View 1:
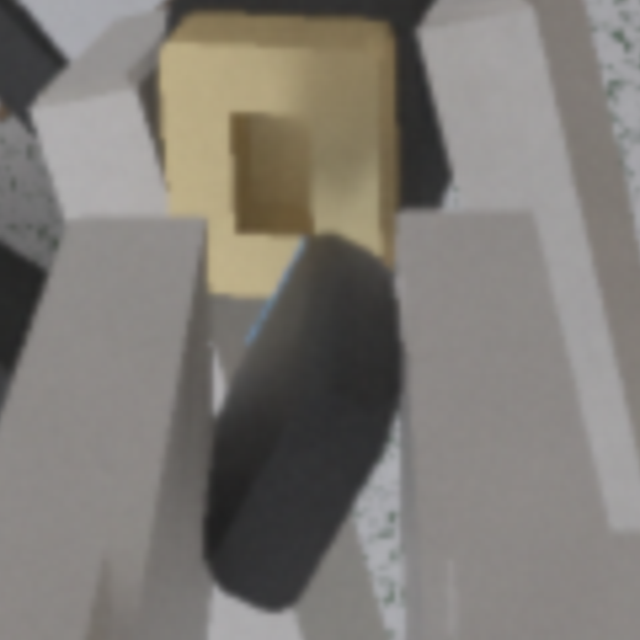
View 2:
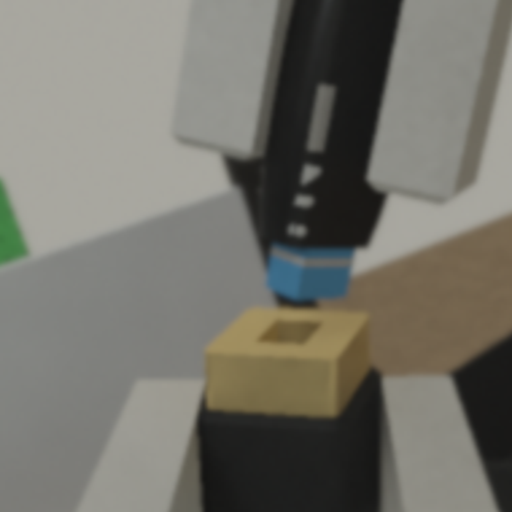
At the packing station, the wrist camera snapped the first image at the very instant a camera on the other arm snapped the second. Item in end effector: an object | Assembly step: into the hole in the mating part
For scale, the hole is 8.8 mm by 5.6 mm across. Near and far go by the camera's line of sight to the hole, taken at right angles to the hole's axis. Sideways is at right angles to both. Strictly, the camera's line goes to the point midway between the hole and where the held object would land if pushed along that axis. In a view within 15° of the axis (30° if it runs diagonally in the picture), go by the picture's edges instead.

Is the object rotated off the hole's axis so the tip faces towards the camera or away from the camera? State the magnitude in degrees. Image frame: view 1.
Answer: Away, 11°
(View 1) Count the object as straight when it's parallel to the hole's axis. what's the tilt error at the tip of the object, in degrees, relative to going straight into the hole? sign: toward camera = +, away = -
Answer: -11°
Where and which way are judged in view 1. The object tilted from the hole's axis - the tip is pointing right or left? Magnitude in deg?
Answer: Left, 7°
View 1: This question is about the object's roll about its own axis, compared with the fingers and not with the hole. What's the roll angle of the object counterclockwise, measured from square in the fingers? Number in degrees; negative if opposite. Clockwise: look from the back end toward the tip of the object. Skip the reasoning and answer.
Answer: -29
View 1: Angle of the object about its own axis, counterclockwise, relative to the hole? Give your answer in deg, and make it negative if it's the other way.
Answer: -29
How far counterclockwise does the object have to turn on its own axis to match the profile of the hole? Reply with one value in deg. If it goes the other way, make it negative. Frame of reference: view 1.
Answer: 29
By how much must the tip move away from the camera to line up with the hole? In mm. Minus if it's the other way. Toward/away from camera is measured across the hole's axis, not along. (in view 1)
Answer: -3.7
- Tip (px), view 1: [307, 300]
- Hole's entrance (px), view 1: [271, 175]
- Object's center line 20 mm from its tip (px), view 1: [302, 409]
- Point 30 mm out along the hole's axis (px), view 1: [154, 369]
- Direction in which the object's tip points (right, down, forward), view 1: [-0.01, -0.39, 0.92]
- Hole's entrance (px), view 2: [290, 331]
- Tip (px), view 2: [305, 293]
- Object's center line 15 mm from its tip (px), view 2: [334, 148]
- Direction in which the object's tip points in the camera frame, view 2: [-0.20, 0.93, 0.32]
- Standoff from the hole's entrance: 6.2 mm
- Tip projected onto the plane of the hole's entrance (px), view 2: [307, 349]
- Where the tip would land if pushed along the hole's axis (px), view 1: [326, 262]
